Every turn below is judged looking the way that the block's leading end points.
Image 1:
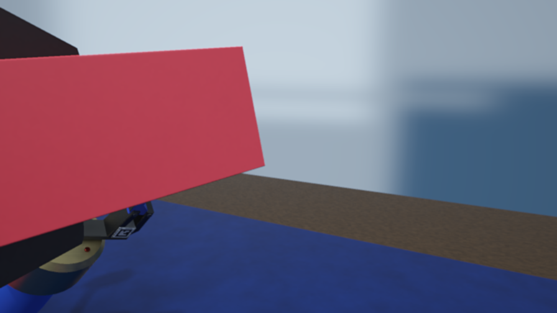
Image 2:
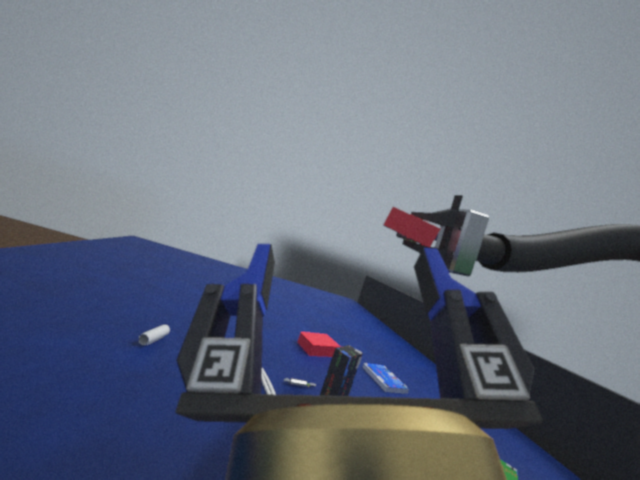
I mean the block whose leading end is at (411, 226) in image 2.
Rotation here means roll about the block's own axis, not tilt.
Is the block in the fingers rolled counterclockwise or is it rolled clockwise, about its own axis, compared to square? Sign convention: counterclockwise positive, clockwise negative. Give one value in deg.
12
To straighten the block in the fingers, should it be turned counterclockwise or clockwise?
clockwise
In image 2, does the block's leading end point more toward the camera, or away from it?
toward
